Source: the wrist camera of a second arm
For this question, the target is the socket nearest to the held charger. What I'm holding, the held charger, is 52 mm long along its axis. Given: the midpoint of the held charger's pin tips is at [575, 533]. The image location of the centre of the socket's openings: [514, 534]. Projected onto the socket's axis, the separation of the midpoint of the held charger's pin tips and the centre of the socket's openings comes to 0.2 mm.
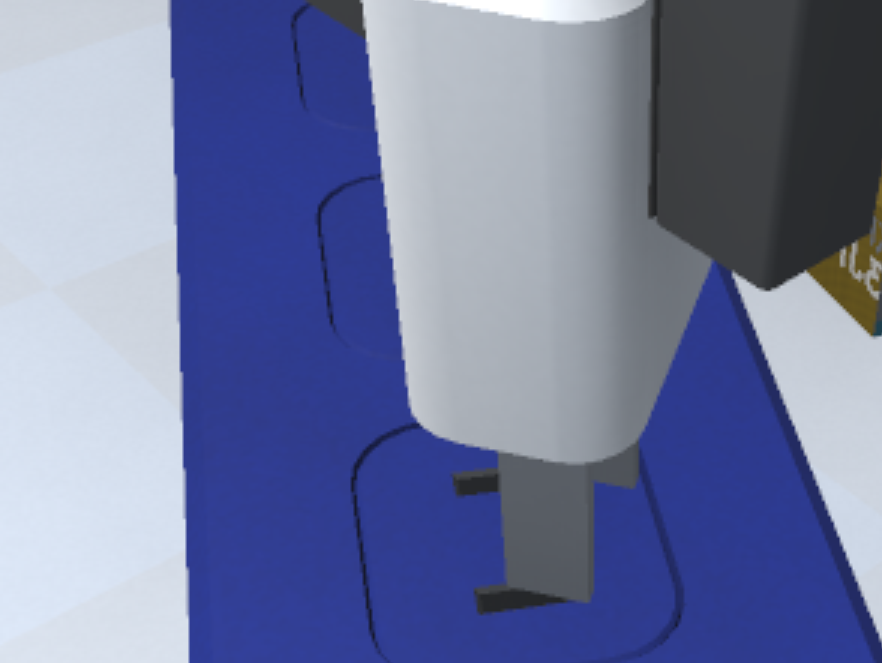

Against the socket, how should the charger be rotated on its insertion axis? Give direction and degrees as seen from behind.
Anticlockwise 27°
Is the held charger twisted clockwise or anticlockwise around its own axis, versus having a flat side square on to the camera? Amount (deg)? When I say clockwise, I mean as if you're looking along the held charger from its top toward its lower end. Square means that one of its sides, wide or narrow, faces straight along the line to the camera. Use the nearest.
clockwise, 18°
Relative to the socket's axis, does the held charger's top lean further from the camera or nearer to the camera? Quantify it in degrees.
0°
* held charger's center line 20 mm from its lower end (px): [570, 327]
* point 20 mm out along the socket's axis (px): [501, 328]
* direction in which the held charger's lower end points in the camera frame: [-0.09, 0.70, 0.71]
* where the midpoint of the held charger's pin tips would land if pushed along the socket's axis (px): [575, 534]
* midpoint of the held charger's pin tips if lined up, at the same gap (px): [514, 533]
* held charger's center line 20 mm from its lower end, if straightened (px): [570, 327]
